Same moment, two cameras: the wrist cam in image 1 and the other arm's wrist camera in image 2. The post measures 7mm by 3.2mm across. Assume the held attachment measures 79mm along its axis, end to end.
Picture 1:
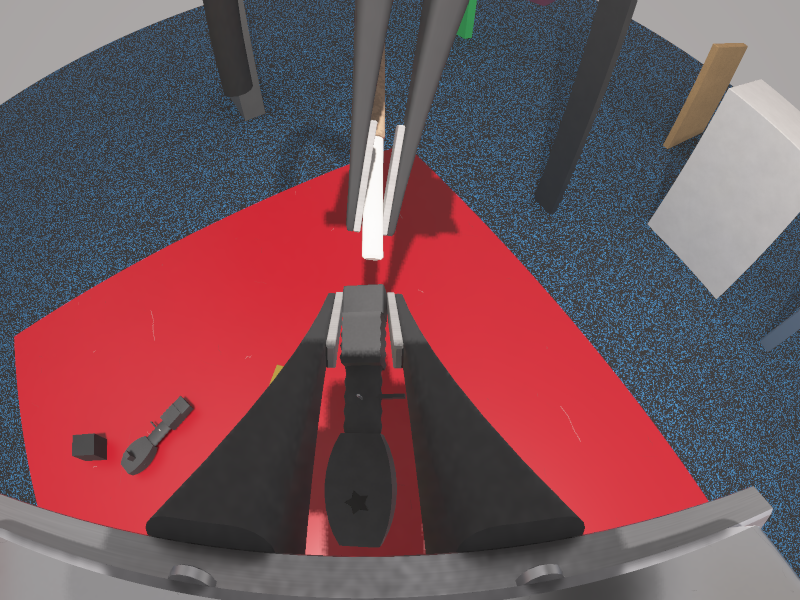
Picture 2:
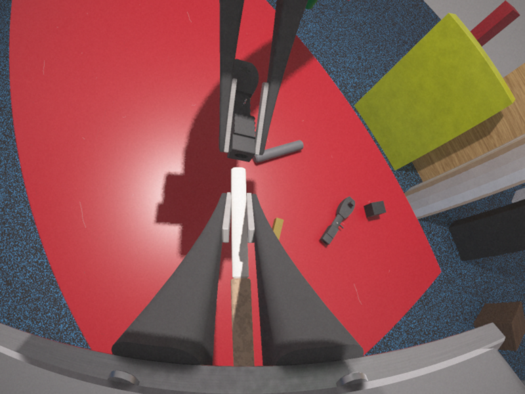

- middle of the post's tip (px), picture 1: [372, 259]
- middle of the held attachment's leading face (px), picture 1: [365, 290]
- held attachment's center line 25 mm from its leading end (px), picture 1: [363, 366]
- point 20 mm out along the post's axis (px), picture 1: [372, 317]
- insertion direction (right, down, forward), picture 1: [-0.01, -0.93, 0.36]
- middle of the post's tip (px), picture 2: [238, 168]
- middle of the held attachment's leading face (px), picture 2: [241, 155]
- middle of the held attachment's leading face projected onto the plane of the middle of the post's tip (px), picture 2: [241, 171]
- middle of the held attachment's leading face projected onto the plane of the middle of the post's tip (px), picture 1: [366, 263]

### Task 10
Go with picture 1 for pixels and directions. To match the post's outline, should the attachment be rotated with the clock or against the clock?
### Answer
with

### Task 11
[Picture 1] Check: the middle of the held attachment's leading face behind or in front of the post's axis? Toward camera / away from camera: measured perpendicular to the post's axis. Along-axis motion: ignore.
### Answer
behind

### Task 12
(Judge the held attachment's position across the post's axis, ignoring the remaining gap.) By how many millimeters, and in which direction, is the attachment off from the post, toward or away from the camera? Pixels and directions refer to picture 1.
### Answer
3.2 mm away from the camera

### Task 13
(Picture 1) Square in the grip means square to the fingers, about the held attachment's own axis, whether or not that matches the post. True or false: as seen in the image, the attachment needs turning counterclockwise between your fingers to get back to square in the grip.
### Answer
False

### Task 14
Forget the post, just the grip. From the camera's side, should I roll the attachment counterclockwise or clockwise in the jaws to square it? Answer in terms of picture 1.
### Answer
clockwise

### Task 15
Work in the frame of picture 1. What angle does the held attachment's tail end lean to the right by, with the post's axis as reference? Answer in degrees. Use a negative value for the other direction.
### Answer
-1

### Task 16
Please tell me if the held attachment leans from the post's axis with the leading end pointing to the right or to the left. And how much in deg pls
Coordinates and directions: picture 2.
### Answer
1 deg left

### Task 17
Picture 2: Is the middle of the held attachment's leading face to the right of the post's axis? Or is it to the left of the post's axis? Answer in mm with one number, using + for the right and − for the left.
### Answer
+1.5
